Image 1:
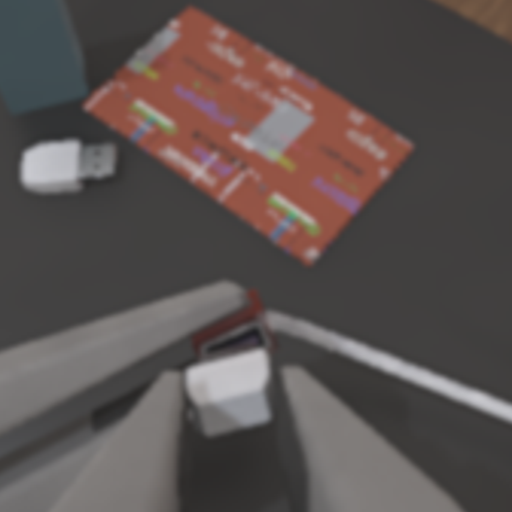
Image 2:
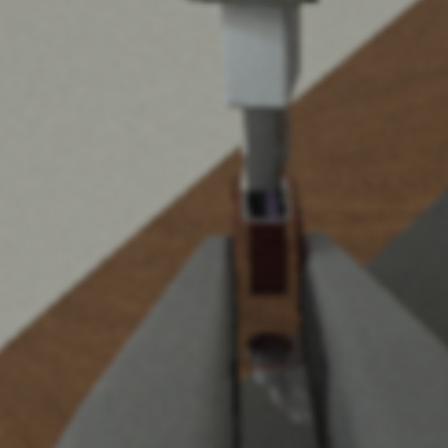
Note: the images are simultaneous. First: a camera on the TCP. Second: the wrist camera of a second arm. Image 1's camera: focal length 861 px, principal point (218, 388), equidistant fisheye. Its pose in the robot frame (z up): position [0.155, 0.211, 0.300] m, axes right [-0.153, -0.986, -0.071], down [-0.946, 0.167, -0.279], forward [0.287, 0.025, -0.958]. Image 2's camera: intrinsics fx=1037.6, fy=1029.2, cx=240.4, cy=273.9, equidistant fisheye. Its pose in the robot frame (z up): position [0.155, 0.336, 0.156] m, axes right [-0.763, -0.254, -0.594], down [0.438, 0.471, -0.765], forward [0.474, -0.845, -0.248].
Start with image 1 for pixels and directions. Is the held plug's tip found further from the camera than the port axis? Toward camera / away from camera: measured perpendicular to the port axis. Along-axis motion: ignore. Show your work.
Image 1: tip at (228, 358), port at (235, 346)
Image 2: tip at (268, 173), port at (265, 198)
Let g be the gap along the axis, d the offset away from image 1's camera, and s the offset to the right in image 1
s ≈ -1.8 mm
In image 1 it looks 2.3 mm out along the axis: 0.29 g + 0.96 d + 0.02 s = 2.3
In image 2 it looks 3.4 mm out along the axis: 0.91 g - 0.12 d + 0.41 s = 3.4
Solving: g = 4.7 mm, d = 1.0 mm
Answer: yes
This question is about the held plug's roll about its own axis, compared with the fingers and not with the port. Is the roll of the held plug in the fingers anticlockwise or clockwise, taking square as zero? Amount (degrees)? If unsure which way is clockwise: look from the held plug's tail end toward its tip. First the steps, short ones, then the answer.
Across its tip, its midline runs from (200, 366) to (256, 351)
Square in the fingers, that would run from (199, 360) to (257, 357)
So it's rolled about 13° anticlockwise
Answer: 13° anticlockwise
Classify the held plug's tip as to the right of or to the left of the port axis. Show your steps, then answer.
Tip at (228, 358), port at (235, 346)
Gap along the axis ≈ 4.7 mm
Pushed straight in, it lands at (227, 352)
Its miss has a component of 8.4 px to the left
Scale that way ≈ 4.7 px/mm
Offset = 8.4 / 4.7 = 1.8 mm
Answer: left
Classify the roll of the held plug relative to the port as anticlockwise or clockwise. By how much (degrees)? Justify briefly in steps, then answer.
Across its tip, its midline runs from (200, 366) to (256, 351)
Matched to the port, that would run from (202, 370) to (254, 346)
So it's rolled about 10° clockwise
Answer: 10° clockwise
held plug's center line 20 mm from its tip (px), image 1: (231, 390)
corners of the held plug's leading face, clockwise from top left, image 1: (197, 356), (253, 341), (259, 361), (203, 376)
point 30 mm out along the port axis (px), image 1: (242, 394)
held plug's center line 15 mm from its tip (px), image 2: (264, 66)
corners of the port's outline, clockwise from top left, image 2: (245, 180), (282, 178), (287, 217), (247, 219)
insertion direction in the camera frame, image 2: [0.04, 0.87, 0.49]
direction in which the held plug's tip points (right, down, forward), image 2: [0.04, 0.87, 0.49]
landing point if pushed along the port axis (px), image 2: (269, 204)
